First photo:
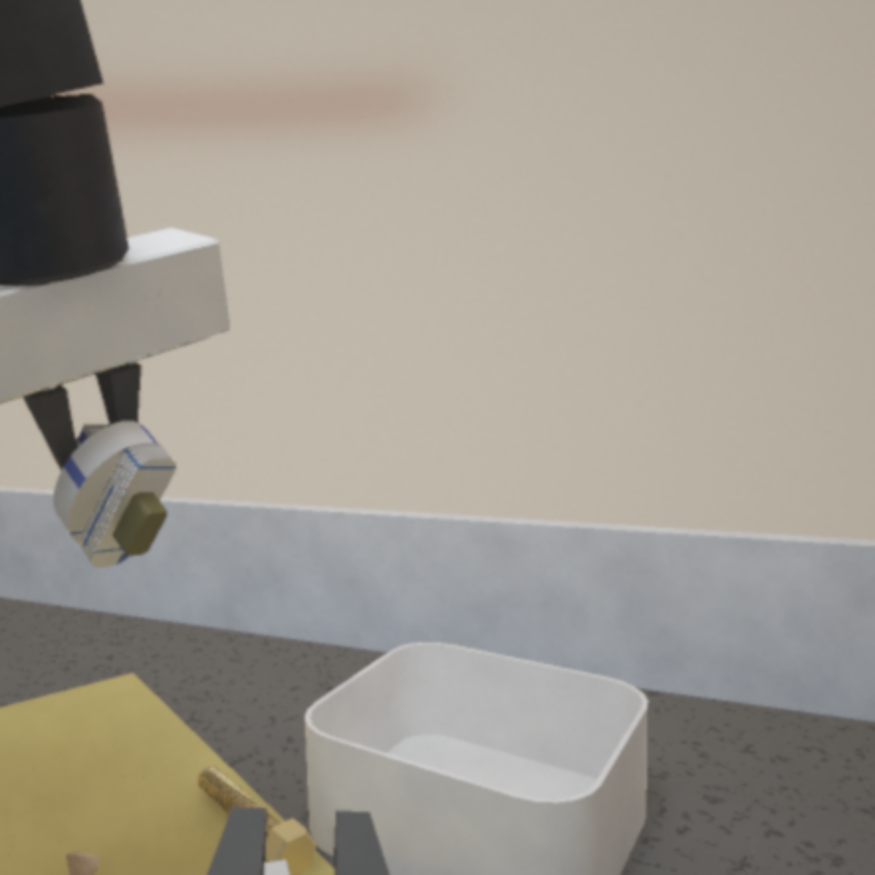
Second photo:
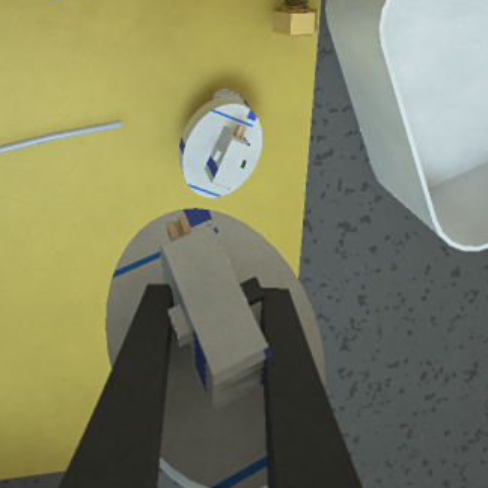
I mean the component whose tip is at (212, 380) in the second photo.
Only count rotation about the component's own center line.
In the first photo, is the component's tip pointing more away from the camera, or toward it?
toward
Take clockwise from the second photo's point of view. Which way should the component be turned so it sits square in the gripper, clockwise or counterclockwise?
clockwise
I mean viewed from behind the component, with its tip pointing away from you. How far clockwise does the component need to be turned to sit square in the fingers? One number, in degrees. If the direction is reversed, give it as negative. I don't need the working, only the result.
26
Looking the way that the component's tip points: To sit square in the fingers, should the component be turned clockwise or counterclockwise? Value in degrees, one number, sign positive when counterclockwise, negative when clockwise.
-26
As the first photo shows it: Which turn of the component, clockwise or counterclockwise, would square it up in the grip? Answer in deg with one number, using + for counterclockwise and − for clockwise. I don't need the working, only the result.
26
